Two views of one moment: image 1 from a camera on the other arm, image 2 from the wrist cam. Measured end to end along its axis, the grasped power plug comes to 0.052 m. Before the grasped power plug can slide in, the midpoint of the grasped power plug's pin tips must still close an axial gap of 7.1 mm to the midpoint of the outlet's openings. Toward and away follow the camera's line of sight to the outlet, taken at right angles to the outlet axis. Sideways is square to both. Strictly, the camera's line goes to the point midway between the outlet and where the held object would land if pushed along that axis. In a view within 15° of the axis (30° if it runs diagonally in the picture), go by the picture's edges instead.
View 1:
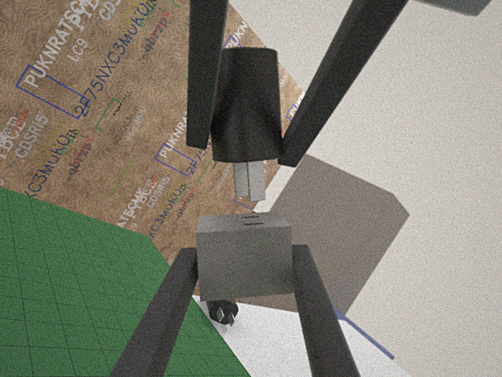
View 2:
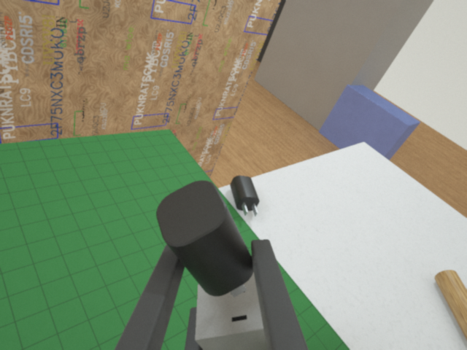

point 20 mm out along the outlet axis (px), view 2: (225, 281)

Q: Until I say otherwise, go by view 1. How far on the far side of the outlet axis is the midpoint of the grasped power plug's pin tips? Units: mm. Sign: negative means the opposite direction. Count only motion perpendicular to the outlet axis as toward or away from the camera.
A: +7.5

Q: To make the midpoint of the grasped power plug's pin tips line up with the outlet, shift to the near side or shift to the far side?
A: near side
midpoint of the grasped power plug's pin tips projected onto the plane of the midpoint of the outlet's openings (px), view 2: (238, 289)
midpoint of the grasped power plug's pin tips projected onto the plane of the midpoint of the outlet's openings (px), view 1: (250, 216)
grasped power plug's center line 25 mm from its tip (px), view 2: (216, 252)
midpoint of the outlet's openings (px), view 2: (238, 304)

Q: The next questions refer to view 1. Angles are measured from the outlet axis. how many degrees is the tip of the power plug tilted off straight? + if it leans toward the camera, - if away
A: -3°

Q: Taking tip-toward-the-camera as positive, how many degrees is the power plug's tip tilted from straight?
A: -3 degrees

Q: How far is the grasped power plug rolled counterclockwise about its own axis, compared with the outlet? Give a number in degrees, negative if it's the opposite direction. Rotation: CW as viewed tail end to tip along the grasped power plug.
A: +20

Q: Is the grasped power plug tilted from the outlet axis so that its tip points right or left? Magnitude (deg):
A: 1° right

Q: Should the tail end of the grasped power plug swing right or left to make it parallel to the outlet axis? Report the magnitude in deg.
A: 1° right
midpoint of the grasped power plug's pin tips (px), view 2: (234, 281)
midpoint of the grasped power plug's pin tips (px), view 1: (250, 198)

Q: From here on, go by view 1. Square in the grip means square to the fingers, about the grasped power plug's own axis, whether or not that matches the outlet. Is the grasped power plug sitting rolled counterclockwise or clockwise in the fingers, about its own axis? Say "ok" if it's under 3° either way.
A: counterclockwise
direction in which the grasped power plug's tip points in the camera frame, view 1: [0.07, 0.98, 0.18]
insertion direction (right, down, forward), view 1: [0.04, 0.99, 0.13]

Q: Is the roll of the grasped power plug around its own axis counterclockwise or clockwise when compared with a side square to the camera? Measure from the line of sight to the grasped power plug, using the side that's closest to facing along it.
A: counterclockwise
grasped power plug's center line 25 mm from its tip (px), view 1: (245, 133)
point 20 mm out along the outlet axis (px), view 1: (249, 166)
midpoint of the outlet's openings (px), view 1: (252, 220)
